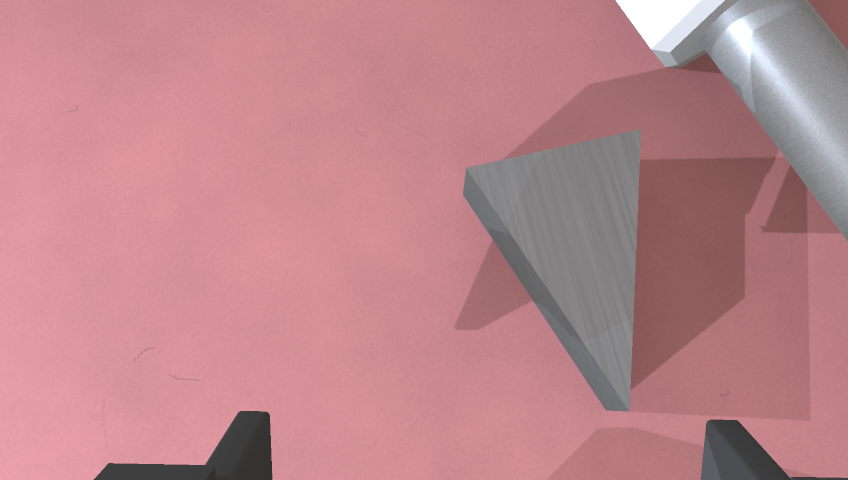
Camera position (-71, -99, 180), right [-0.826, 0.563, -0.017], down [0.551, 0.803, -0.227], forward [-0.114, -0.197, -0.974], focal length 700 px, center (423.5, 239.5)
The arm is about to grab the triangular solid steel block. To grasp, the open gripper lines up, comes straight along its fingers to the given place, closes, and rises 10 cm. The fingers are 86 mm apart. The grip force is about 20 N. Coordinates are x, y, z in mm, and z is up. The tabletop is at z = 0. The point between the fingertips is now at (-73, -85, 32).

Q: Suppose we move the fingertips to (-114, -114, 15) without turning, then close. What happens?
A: It's held firmly, and lifts cleanly.
